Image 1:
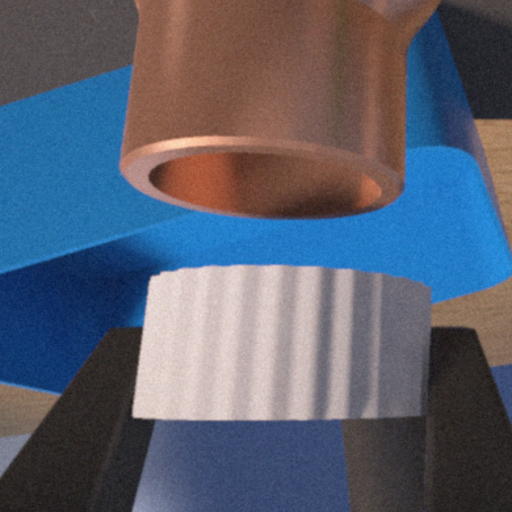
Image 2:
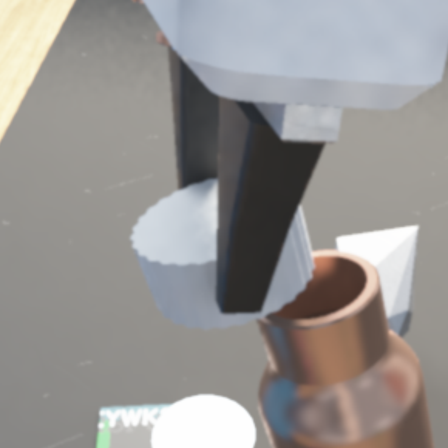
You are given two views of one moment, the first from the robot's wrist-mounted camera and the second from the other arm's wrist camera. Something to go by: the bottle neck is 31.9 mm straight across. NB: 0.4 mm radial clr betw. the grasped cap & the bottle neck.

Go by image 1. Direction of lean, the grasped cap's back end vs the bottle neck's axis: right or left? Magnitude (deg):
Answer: 1 deg left
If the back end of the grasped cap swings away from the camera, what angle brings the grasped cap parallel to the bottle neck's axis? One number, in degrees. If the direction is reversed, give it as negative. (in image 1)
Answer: 0
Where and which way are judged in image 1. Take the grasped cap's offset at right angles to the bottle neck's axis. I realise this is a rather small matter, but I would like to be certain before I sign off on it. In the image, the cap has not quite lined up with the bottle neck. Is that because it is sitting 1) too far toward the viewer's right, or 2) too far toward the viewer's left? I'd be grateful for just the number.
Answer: 1
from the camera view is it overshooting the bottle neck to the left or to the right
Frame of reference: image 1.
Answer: to the right
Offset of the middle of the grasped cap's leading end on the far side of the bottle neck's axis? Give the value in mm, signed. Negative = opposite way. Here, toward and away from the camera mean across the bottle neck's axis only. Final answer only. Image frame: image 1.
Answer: +17
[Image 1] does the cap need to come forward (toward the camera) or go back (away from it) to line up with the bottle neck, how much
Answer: forward, 17 mm
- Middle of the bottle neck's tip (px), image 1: (269, 189)
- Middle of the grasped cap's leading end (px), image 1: (297, 288)
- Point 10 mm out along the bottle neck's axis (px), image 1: (263, 273)
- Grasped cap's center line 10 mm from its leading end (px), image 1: (292, 362)
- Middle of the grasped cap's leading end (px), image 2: (234, 278)
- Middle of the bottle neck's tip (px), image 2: (314, 286)
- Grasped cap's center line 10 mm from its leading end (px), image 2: (223, 241)
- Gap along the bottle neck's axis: 9 mm
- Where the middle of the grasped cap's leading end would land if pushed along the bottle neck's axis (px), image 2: (245, 309)
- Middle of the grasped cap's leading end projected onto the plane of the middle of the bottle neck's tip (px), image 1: (301, 224)
